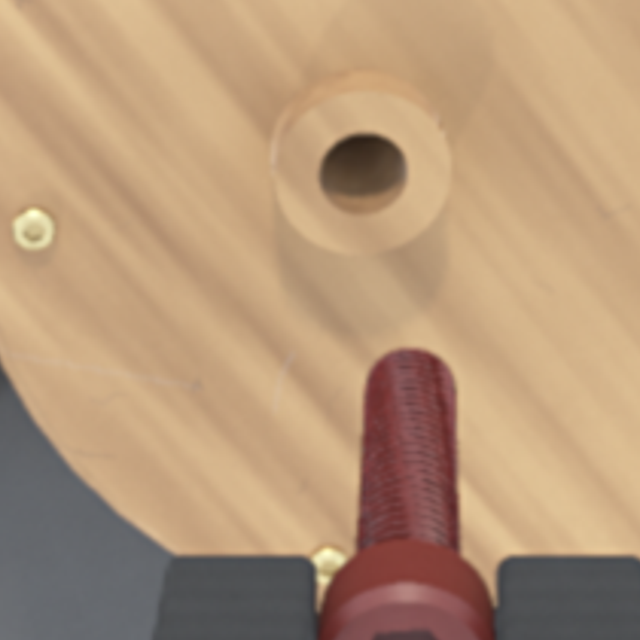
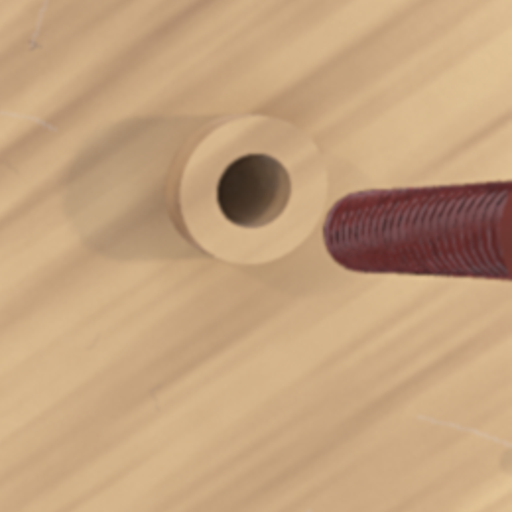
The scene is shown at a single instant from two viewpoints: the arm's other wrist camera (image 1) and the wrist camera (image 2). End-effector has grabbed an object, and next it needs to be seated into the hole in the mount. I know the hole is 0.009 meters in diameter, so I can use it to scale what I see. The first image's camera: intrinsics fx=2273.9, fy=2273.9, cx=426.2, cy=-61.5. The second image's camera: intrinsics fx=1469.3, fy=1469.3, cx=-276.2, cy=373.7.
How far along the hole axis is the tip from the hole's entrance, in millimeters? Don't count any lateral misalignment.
36.9 mm
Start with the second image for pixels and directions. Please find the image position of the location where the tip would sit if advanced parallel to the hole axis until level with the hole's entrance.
(226, 194)
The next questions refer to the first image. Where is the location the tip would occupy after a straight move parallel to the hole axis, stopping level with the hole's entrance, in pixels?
(367, 203)
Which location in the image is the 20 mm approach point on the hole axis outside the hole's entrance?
(385, 263)
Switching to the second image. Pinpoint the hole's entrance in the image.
(253, 191)
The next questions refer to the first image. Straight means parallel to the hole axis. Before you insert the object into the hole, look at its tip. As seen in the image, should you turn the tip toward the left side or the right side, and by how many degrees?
The left side, 6.6 degrees
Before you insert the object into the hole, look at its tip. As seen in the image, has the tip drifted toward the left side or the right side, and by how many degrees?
The right side, 6.6 degrees
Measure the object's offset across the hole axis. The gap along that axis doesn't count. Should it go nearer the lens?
Yes
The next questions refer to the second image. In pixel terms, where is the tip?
(361, 231)
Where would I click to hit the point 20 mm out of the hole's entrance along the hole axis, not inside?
(322, 208)
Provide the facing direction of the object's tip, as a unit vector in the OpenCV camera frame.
[-0.04, -0.09, 0.99]
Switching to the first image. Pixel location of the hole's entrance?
(363, 174)
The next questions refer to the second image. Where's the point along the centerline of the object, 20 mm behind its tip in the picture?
(477, 230)
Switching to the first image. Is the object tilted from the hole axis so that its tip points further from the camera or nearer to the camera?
Further
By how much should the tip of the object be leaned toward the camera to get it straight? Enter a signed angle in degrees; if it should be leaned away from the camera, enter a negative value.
3.0°
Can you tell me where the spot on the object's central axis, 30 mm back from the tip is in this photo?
(407, 585)
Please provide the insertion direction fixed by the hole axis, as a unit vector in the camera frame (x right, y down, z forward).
[-0.12, -0.31, 0.94]
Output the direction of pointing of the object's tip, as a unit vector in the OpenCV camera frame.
[0.00, -0.29, 0.96]
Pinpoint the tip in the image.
(410, 386)
